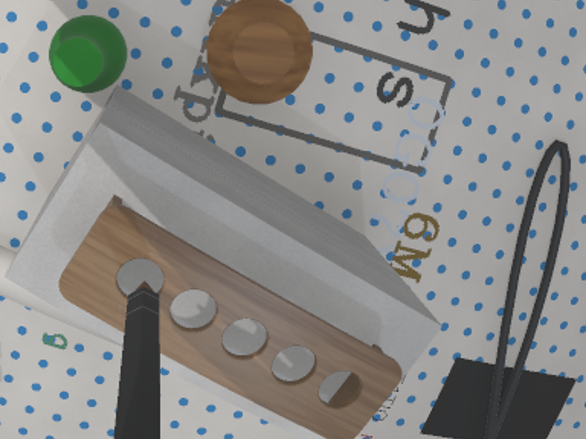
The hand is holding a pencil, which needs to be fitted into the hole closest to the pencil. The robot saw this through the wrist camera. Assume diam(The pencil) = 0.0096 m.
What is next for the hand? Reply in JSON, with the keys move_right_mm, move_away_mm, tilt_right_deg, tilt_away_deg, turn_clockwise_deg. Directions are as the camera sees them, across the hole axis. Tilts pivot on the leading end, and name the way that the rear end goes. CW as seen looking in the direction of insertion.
{"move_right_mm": -1.3, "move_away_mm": -0.3, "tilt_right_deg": 0, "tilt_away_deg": 0, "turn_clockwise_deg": 0}
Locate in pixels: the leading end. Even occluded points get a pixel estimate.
[144, 282]
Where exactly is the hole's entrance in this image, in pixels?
[140, 281]
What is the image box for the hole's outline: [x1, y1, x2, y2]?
[116, 259, 163, 302]
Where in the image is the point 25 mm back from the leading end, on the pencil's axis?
[143, 318]
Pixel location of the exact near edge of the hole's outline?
[141, 258]
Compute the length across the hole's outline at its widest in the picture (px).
48
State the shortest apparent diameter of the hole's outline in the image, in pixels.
43
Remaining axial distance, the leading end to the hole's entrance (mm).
0 mm
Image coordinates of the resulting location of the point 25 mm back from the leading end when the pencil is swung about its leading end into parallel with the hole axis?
[143, 318]
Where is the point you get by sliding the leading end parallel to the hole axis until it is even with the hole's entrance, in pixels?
[144, 282]
